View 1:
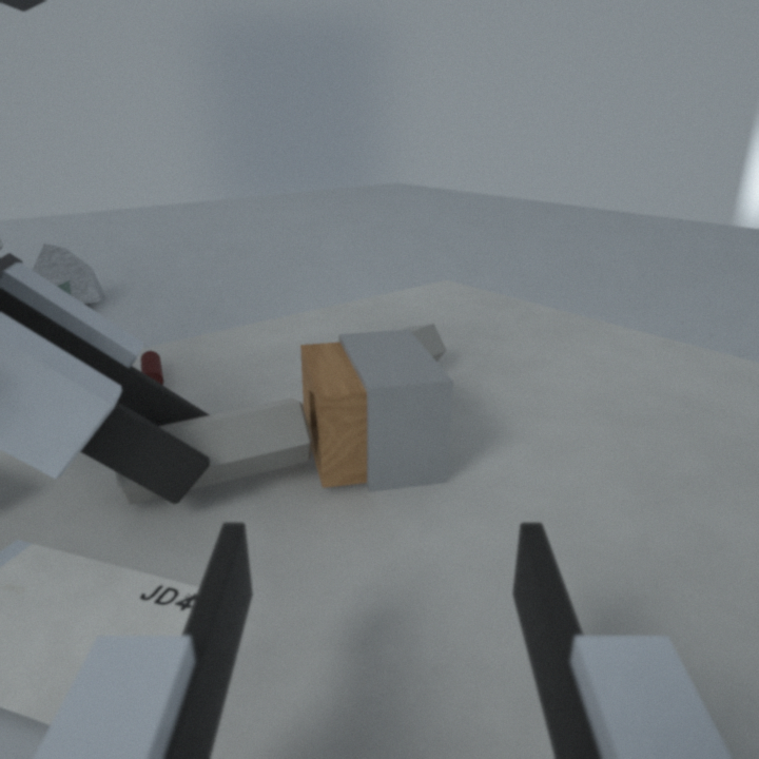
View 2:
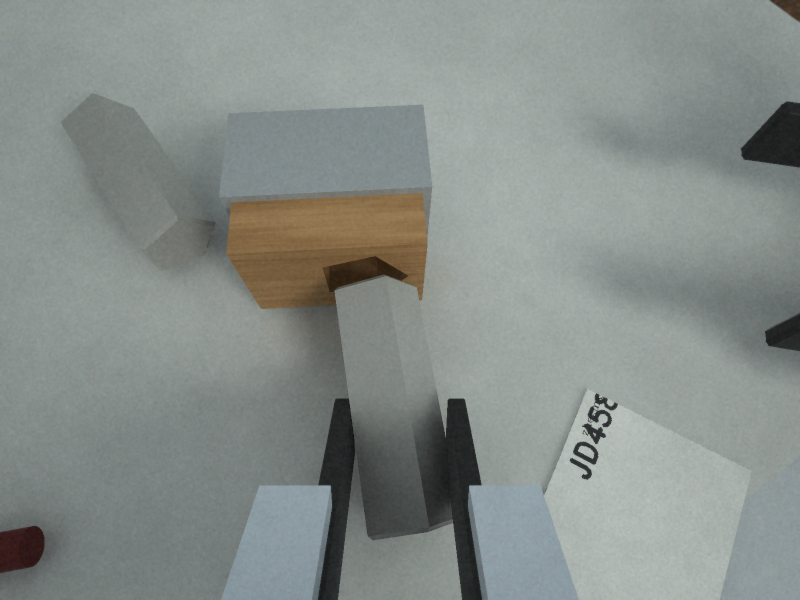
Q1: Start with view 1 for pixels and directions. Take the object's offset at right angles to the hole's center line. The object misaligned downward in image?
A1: Yes
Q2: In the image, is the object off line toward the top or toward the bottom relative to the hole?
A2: Toward the bottom
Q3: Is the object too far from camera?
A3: No
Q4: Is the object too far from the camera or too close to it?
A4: Too close to the camera, by 2.2 mm.
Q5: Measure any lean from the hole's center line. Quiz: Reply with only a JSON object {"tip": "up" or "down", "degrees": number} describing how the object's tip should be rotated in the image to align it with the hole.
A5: {"tip": "down", "degrees": 7}
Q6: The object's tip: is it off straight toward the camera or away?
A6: Away, by 3°.
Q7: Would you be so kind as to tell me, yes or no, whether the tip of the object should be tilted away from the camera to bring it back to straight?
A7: No
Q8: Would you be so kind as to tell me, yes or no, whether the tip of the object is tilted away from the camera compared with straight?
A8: Yes
